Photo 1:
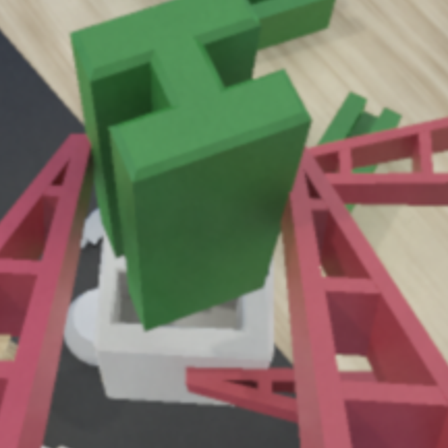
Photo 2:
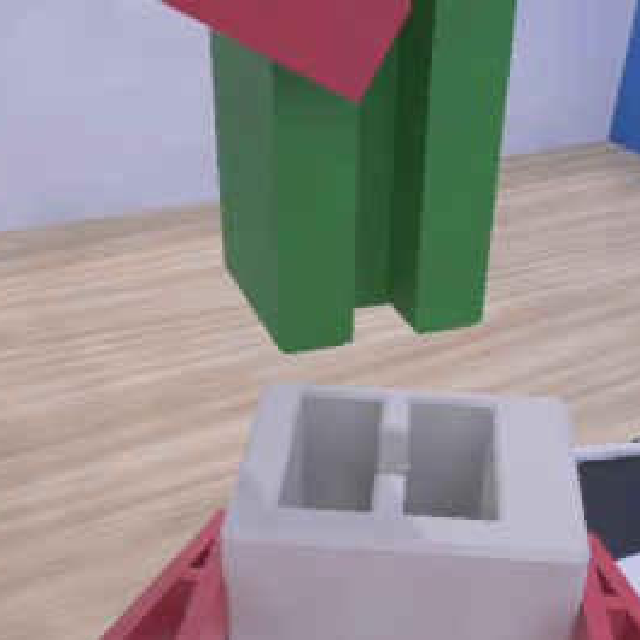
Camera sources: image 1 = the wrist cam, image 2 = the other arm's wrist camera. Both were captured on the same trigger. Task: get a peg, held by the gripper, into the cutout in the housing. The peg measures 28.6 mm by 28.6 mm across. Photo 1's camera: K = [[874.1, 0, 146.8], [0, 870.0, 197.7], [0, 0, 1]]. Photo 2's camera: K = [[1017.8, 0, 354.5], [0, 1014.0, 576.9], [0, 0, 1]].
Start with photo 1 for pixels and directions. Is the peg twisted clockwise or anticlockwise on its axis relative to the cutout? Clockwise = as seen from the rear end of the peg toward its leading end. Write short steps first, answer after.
Across its leading end, its midline runs from (127, 275) to (233, 237)
Matched to the cutout, that would run from (124, 253) to (238, 259)
So it's rolled about 25° anticlockwise
So: Anticlockwise
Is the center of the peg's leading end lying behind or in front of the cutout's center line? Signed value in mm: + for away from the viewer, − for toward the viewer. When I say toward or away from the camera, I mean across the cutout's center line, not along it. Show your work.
Photo 1: leading end at (180, 256), cutout at (180, 265)
Photo 2: leading end at (347, 299), cutout at (392, 449)
Let g be the gap along the axis, d the offset away from photo 1's camera, and s the offset to the right in photo 1
s ≈ 0.0 mm
In photo 1 it looks 2.1 mm out along the axis: 0.37 g + 0.93 d = 2.1
In photo 2 it looks 21.0 mm out along the axis: 0.84 g - 0.01 d - 0.55 s = 21.0
Solving: g = 24.9 mm, d = -7.7 mm
So: -7.7
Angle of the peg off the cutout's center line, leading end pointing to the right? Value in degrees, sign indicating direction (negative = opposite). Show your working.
Leading end at (180, 256)
50 mm back along its center line: (184, 152)
If it were straight, that would be at (185, 152)
The difference has a component of 0.9 px to the left
At about 5.6 px/mm, that's 0.9 / 5.6 = 0.2 mm
Its rear end leans asin(0.2 / 50) = 0° that way
So: 0
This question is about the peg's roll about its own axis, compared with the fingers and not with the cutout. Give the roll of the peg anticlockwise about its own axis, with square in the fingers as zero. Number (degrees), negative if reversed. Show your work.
Across its leading end, its midline runs from (127, 275) to (233, 237)
Square in the fingers, that would run from (124, 253) to (238, 259)
So it's rolled about 25° anticlockwise
So: 25
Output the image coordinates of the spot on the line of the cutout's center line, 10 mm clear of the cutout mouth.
(181, 250)
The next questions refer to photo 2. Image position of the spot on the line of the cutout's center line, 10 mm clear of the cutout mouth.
(395, 394)
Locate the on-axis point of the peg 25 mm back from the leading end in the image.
(350, 115)
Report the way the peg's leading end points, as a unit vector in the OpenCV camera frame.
[-0.02, 0.76, 0.64]
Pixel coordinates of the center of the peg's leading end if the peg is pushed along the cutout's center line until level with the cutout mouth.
(344, 447)
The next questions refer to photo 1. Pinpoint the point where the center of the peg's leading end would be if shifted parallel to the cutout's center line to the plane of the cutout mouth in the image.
(179, 293)
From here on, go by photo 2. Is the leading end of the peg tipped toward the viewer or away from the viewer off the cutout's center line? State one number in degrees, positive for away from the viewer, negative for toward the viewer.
0
